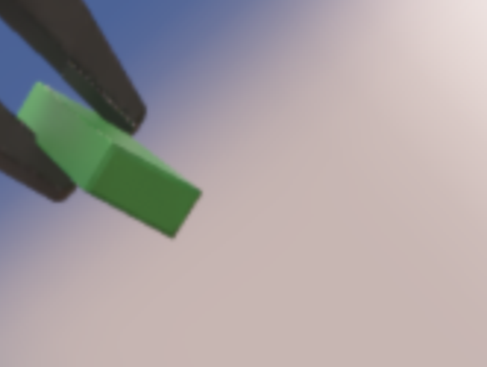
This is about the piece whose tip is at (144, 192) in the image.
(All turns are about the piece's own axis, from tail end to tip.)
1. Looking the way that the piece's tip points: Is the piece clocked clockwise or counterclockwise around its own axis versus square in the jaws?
Clockwise

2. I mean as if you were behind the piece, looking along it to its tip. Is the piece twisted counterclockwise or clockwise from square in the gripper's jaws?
Clockwise

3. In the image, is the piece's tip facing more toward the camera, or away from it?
Toward

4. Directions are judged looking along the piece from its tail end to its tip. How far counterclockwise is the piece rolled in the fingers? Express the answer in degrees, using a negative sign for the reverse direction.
-19
